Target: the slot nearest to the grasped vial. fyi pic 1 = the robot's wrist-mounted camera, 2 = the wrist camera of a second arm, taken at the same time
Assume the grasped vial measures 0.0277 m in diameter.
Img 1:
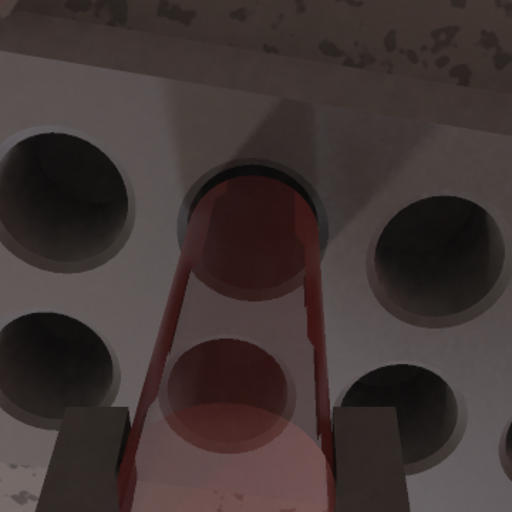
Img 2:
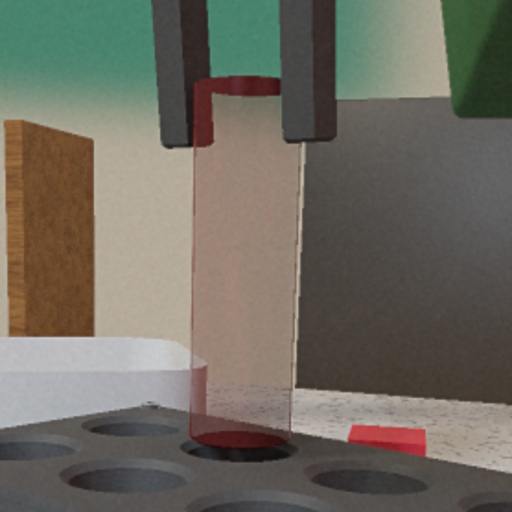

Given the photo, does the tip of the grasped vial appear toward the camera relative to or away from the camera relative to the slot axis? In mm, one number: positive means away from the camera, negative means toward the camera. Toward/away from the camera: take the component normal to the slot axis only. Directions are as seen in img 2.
0
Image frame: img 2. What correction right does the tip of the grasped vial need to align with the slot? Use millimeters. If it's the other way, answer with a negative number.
0
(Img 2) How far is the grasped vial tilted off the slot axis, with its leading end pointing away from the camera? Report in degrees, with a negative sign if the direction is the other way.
-0.4
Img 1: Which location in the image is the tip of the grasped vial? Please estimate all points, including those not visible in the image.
(253, 237)
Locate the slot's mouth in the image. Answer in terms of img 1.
(252, 232)
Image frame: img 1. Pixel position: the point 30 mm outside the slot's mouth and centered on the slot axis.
(247, 290)
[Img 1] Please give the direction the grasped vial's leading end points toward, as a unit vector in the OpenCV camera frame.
[0.01, -0.47, 0.88]
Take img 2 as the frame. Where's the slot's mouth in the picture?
(239, 448)
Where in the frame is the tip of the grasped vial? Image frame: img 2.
(239, 439)
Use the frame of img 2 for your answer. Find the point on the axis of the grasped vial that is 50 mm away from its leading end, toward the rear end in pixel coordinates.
(244, 253)
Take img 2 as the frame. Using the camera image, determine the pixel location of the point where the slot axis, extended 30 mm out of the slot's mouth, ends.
(242, 338)
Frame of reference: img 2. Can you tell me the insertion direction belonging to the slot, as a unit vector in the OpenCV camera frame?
[-0.03, 0.98, 0.19]
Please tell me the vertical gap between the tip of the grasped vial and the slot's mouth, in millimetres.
2 mm
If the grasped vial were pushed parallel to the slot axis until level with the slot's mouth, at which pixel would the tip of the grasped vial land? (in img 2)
(239, 448)
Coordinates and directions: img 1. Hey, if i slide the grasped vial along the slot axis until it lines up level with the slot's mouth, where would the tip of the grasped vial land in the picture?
(253, 233)
